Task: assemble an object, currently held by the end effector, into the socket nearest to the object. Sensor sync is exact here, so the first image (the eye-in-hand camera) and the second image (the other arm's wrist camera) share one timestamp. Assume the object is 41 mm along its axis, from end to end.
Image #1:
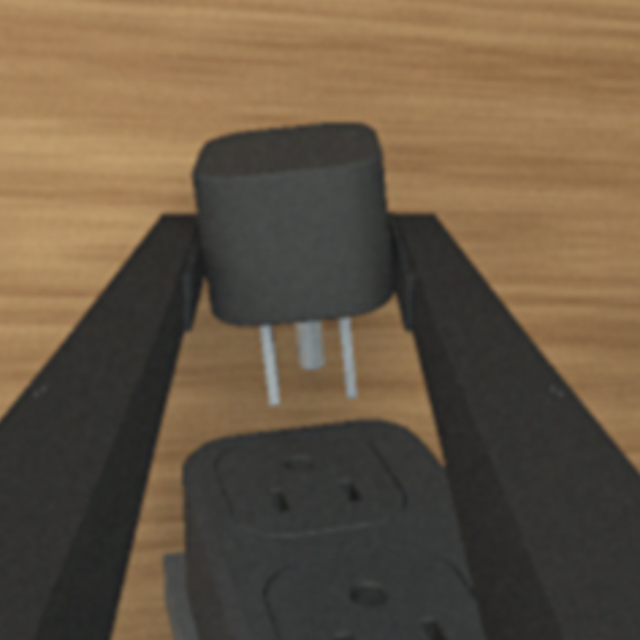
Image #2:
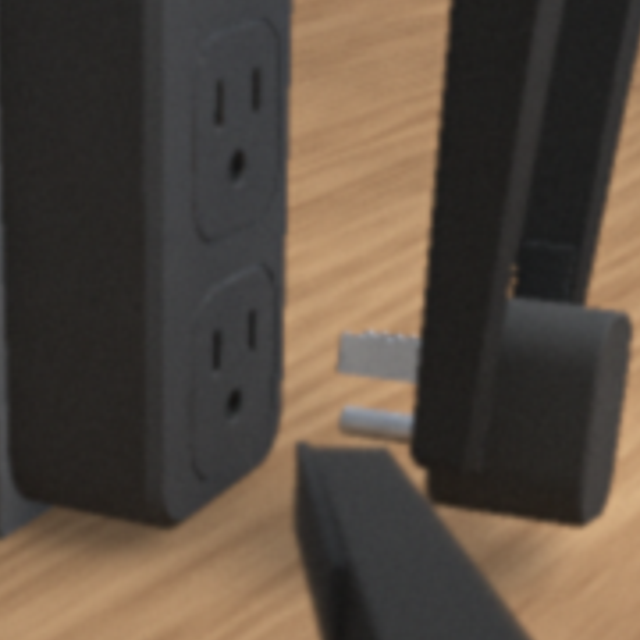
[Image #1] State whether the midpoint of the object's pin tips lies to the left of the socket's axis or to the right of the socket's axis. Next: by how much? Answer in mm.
right, 1 mm
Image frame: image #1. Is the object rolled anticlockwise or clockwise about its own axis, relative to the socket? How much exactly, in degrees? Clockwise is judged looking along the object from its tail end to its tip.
clockwise, 15 deg
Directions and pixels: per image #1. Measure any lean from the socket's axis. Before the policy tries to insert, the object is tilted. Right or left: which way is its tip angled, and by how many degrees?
Right, 6 degrees
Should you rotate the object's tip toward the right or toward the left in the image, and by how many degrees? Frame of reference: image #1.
Toward the left, 6°
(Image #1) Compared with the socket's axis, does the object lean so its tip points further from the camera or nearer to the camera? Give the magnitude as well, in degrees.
further, 1 deg
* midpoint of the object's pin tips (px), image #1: (313, 380)
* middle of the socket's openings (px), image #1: (308, 479)
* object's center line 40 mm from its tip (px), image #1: (287, 153)
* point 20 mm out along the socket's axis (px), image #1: (308, 376)
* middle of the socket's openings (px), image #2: (234, 372)
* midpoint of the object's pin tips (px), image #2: (346, 383)
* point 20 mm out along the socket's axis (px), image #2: (347, 391)
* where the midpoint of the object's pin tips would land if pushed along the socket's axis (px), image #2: (233, 364)
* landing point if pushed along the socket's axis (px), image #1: (312, 483)
